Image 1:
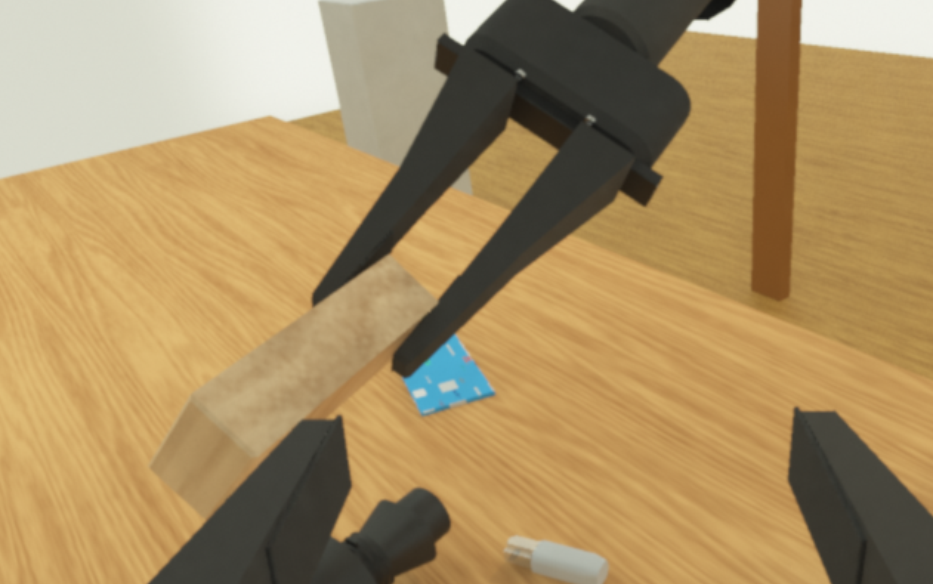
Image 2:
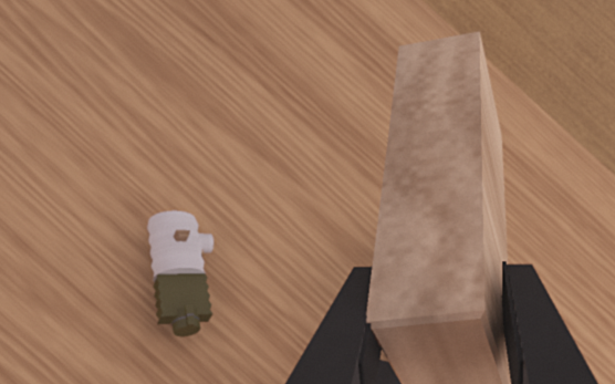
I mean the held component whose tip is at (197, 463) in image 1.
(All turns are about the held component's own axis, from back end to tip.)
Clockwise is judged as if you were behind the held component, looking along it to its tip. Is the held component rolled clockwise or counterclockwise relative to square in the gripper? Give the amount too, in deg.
Counterclockwise, 11°

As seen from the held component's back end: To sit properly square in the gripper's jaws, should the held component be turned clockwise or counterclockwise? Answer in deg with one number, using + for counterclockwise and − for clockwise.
-11

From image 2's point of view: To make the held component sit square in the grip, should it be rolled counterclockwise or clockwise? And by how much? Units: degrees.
Clockwise, 11°

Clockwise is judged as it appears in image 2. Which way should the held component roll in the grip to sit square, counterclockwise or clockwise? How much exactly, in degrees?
Clockwise, 11°
